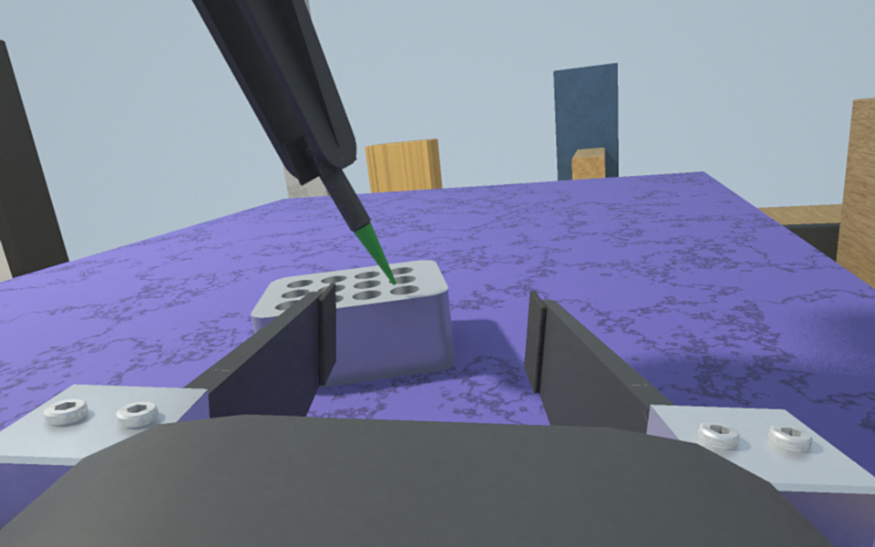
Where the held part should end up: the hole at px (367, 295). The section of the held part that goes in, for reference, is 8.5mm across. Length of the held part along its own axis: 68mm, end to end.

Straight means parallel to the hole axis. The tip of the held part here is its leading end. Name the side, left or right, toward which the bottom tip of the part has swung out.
right

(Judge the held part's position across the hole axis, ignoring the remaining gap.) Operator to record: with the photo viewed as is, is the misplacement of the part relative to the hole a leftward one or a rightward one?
Rightward

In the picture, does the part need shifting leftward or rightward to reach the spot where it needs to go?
It needs shifting leftward.

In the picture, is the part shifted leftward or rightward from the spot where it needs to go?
It's shifted rightward.

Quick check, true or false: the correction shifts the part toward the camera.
False

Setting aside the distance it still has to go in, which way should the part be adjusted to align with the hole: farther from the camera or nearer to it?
Farther

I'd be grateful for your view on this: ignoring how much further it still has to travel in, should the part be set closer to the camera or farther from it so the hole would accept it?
farther

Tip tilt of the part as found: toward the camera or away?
As found, the tip is tilted 3° toward the camera.

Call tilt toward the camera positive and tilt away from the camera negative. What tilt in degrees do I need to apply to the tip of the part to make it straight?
-3°

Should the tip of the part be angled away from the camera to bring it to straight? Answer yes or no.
yes
